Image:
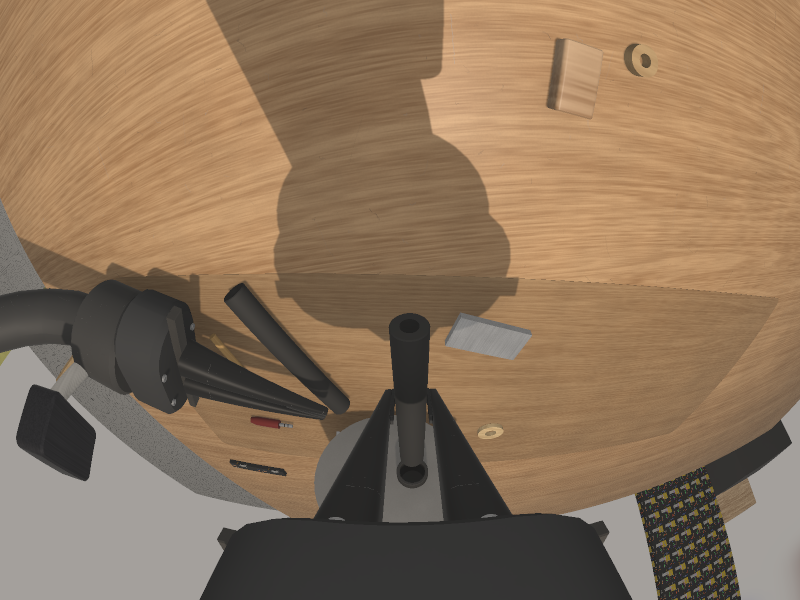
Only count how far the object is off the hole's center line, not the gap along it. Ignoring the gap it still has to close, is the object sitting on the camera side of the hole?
No
